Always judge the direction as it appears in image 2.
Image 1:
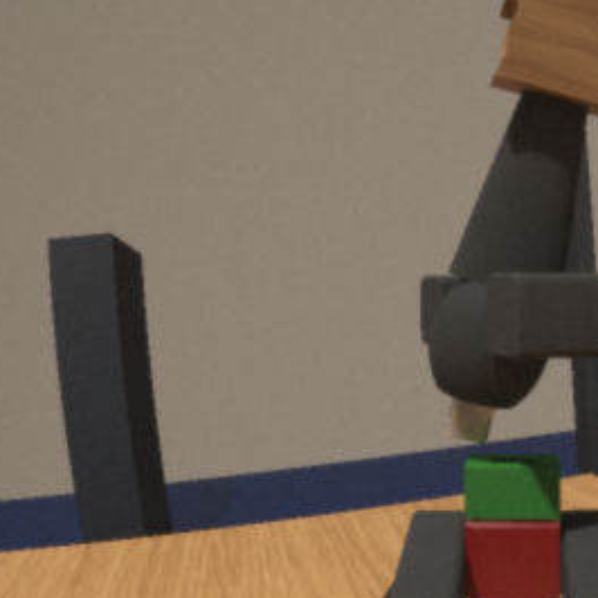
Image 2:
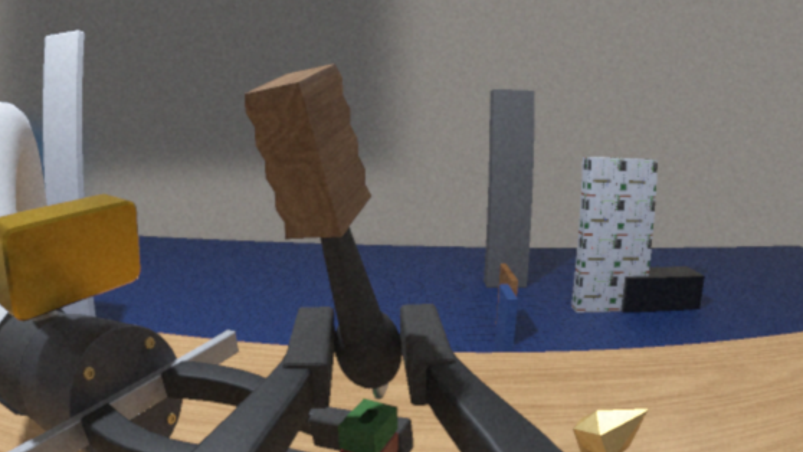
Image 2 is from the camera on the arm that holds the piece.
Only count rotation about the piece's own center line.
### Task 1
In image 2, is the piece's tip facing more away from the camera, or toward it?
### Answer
Away
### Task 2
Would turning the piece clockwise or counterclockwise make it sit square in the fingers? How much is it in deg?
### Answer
20° counterclockwise
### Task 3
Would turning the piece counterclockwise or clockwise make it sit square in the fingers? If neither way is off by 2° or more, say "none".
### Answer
Counterclockwise
